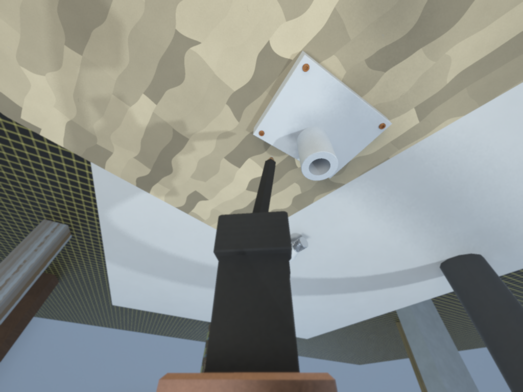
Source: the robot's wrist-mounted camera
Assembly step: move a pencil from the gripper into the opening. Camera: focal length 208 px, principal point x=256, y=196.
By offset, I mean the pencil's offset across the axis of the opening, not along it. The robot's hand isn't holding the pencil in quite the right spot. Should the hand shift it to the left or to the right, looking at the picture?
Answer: It should shift it to the right.
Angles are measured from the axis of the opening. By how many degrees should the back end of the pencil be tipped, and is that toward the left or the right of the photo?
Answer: 3°, toward the right.
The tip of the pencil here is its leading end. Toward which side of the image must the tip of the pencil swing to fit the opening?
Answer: Left
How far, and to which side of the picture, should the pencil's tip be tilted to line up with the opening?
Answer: 3° to the left
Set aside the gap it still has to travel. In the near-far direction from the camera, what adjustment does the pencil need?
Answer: Move it farther from the camera.
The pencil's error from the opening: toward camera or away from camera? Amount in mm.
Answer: Toward camera, 19 mm.
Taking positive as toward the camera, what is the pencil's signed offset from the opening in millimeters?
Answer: +19 mm
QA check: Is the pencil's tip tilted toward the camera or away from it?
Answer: The tip is tilted 10° away from the camera.
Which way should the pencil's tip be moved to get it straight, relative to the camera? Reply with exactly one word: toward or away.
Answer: toward
